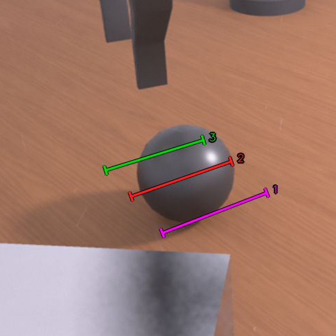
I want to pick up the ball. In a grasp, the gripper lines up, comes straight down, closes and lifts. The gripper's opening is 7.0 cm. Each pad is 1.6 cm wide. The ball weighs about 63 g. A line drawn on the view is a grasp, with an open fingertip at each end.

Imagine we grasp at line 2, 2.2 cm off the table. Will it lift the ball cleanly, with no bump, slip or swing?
Yes.
